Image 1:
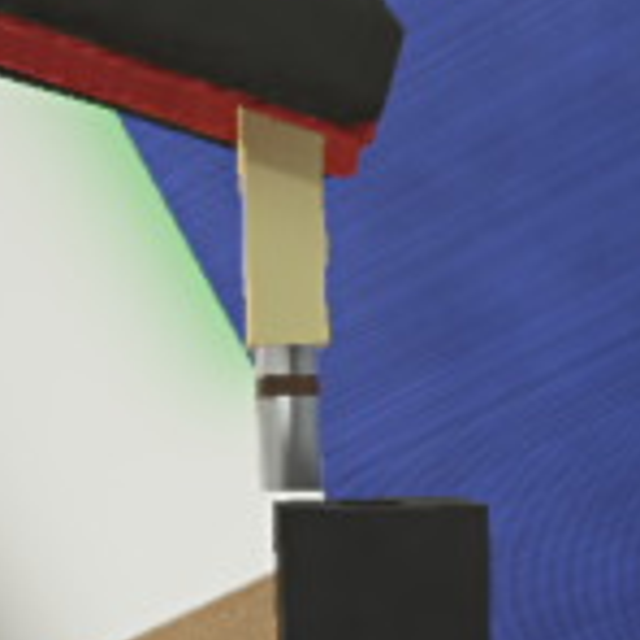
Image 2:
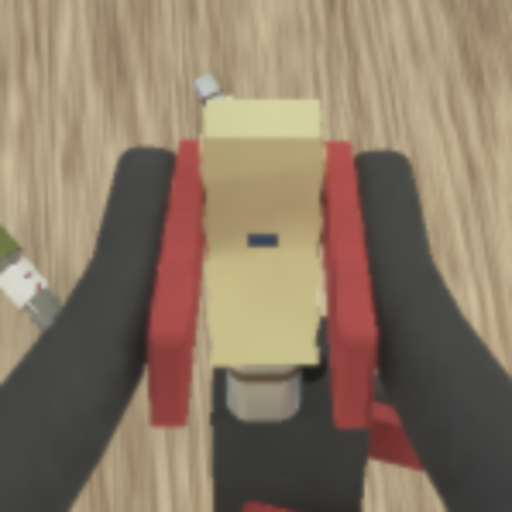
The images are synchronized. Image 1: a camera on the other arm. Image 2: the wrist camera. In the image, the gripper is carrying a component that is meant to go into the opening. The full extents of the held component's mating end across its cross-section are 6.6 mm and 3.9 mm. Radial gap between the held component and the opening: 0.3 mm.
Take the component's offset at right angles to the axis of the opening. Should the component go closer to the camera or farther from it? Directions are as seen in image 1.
Closer
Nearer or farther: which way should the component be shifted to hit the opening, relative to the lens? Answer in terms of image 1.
Nearer
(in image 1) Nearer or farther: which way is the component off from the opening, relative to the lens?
Farther
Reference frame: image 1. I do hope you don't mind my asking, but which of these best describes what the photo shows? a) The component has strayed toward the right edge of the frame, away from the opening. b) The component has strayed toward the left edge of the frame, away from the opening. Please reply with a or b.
b
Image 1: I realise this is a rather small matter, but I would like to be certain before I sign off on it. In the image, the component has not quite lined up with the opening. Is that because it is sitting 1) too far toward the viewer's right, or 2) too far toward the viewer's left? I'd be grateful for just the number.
2
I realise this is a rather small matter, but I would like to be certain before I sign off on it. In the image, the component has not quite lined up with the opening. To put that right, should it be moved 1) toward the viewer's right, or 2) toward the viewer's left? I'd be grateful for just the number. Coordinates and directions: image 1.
1
